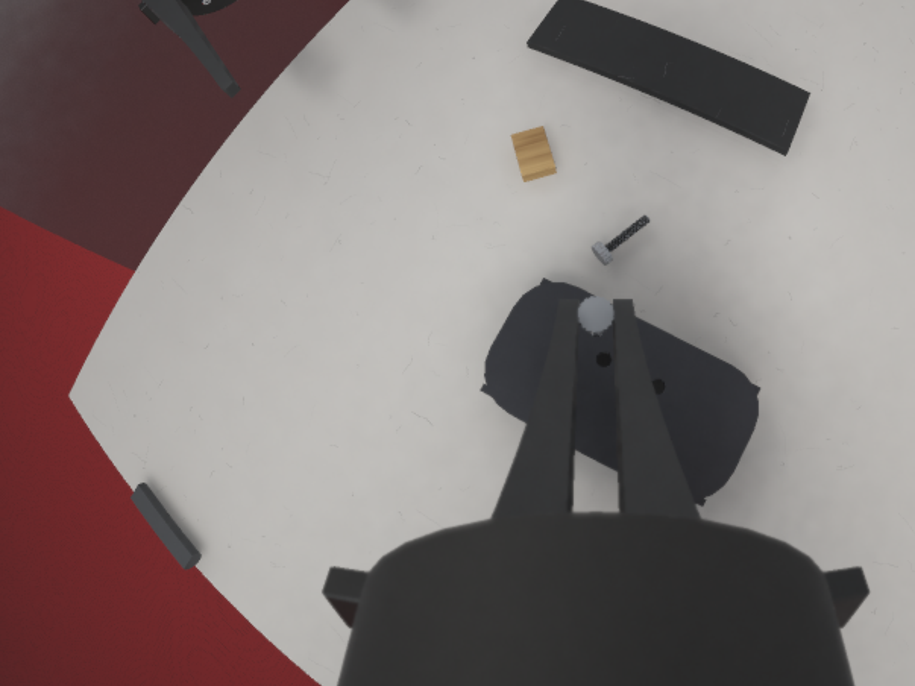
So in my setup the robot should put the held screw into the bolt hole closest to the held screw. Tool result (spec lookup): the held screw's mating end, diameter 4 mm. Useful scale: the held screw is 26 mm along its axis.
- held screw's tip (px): (596, 330)
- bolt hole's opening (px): (604, 359)
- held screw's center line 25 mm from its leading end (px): (595, 314)
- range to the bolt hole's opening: 20.8 cm

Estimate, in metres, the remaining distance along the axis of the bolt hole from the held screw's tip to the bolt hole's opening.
Unclear when looking along the axis: probably 0.0330 to 0.0550 m. A side view would help.
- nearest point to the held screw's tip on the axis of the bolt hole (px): (604, 343)

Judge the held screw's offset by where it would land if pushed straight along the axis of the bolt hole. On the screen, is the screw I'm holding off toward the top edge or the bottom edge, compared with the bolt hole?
top

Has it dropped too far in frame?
No

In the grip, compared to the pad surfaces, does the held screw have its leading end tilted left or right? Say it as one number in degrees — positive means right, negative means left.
0
